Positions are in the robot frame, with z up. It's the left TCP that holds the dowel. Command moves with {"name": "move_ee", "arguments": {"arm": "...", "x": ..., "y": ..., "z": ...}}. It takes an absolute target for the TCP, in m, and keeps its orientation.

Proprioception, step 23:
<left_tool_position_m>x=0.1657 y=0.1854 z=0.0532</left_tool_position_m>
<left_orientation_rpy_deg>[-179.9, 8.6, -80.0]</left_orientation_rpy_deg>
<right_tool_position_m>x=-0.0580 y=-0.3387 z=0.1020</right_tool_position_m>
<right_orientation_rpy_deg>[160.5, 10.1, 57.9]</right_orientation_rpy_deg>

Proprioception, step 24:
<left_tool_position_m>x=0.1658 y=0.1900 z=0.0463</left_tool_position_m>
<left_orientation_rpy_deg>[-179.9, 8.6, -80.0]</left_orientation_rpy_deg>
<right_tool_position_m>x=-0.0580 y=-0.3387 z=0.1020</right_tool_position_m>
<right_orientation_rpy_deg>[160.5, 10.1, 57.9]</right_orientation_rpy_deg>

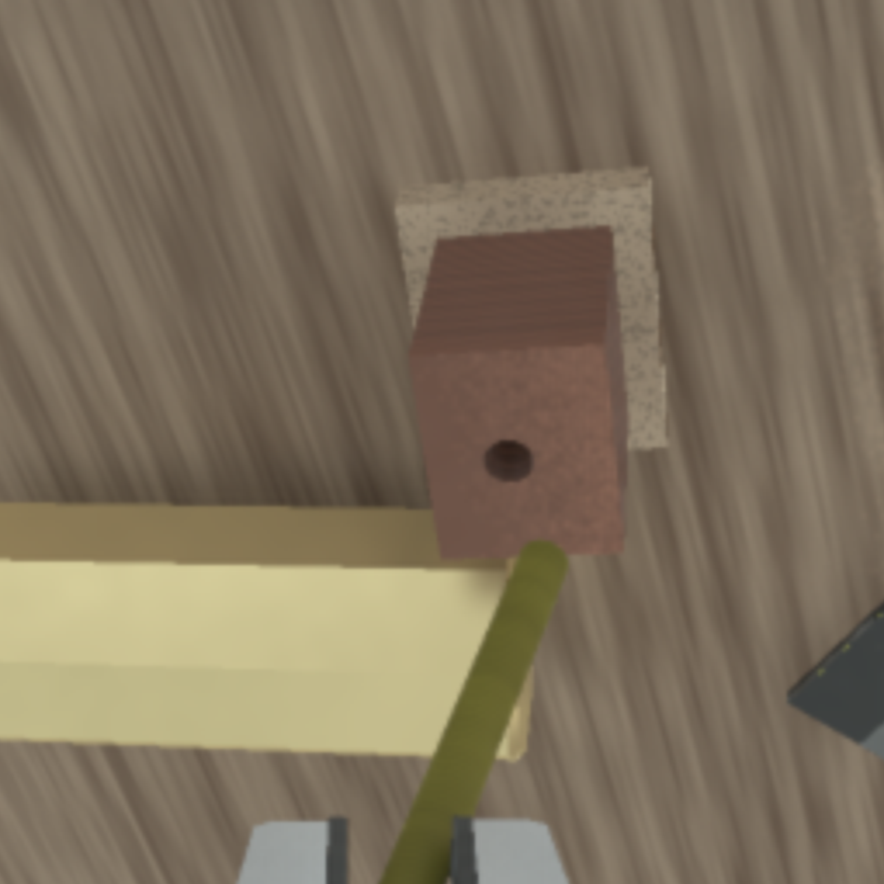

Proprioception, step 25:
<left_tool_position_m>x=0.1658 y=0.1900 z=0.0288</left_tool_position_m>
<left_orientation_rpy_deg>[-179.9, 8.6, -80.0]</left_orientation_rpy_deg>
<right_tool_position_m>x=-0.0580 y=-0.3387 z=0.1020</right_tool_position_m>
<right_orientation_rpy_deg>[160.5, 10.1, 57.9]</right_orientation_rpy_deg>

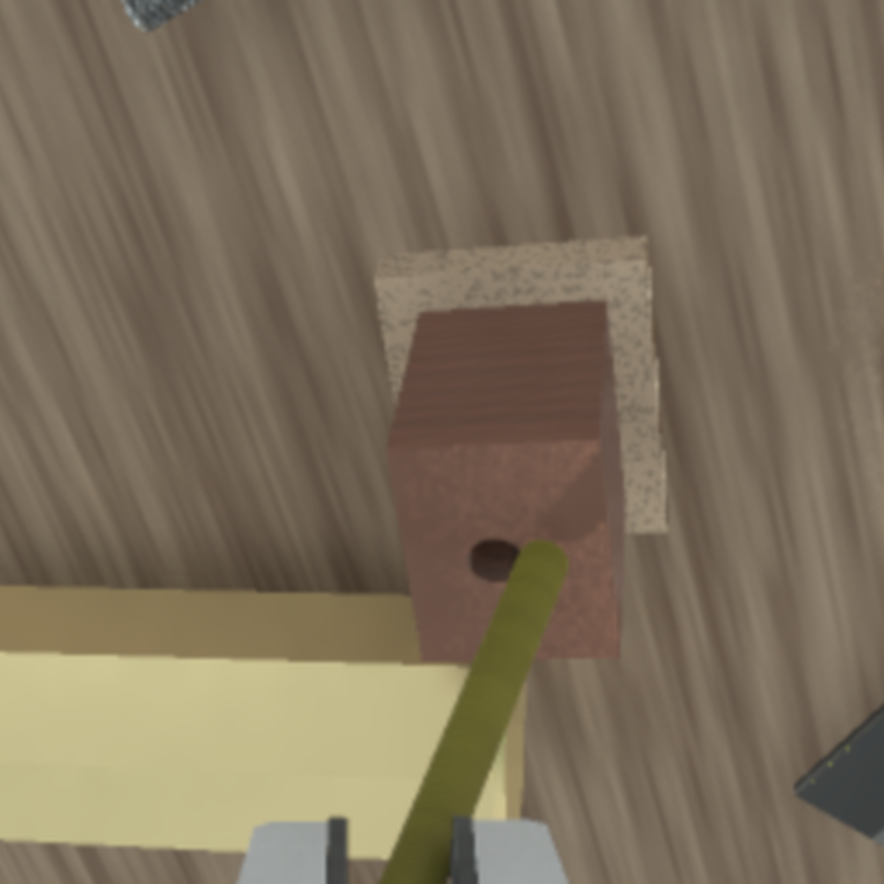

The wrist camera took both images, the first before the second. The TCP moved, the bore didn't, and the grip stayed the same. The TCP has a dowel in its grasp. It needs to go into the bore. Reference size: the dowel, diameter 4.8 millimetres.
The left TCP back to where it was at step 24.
{"name": "move_ee", "arguments": {"arm": "left", "x": 0.1658, "y": 0.1900, "z": 0.0463}}
